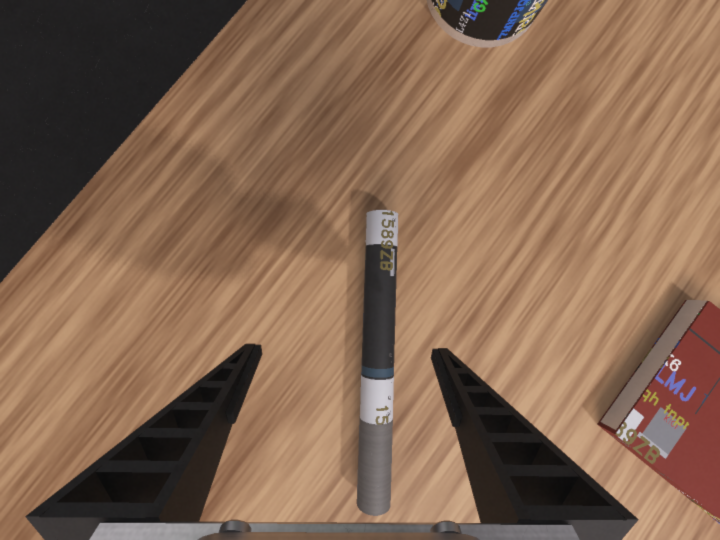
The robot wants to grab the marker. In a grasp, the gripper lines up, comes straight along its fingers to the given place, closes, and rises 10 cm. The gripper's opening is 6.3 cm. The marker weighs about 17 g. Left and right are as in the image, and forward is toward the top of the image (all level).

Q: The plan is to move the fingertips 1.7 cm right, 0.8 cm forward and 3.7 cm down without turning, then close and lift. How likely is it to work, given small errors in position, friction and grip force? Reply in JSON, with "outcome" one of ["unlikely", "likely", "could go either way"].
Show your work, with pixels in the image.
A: Open fingertips: (317, 318) and (443, 321)
Their height above the table: 0.7 cm
Way in: clear.
The fingers overlap it by 1.1 cm from their tips.
Width at the pads: 1.5 cm
Once gripped, the pads press on it head-on.
Weight: about 17 g
Center of mass: (378, 355)
The pads can hold that.
Answer: {"outcome": "likely"}
